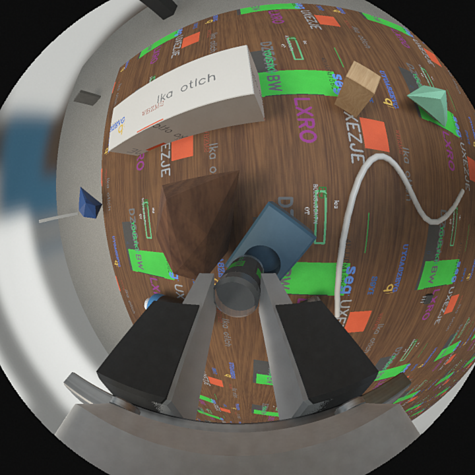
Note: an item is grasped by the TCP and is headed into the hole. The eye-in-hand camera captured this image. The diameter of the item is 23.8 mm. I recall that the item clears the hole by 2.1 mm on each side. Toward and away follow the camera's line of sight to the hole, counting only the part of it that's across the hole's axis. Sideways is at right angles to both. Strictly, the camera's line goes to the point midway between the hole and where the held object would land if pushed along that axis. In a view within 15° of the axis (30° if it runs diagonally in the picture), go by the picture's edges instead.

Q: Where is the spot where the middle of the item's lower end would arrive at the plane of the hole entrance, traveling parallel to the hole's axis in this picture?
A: [248, 268]
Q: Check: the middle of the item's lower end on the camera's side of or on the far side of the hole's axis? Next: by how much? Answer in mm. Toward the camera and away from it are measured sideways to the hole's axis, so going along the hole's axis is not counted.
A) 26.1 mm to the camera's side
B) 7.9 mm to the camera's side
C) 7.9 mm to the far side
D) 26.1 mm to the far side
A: C
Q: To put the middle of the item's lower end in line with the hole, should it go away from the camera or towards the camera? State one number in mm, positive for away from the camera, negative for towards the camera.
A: -7.9
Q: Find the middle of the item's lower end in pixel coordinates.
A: [247, 270]
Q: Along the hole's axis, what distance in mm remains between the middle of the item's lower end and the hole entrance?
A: 3.0 mm
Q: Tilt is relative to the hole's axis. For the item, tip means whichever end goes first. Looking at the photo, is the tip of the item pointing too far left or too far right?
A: It's pointing too far left.
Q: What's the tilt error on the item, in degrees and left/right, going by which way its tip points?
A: 4° left
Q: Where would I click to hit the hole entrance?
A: [261, 264]
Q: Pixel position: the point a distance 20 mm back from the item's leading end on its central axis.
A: [242, 281]
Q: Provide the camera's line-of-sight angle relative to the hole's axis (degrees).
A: 24
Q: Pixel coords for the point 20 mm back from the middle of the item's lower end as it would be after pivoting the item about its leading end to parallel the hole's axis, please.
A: [239, 283]
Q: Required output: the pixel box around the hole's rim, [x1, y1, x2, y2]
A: [242, 245, 280, 281]
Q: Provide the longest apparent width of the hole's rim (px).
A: 39
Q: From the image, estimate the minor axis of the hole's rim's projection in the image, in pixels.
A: 36
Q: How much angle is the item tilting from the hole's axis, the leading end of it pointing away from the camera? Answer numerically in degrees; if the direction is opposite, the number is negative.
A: 5
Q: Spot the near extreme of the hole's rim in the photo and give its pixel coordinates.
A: [270, 247]
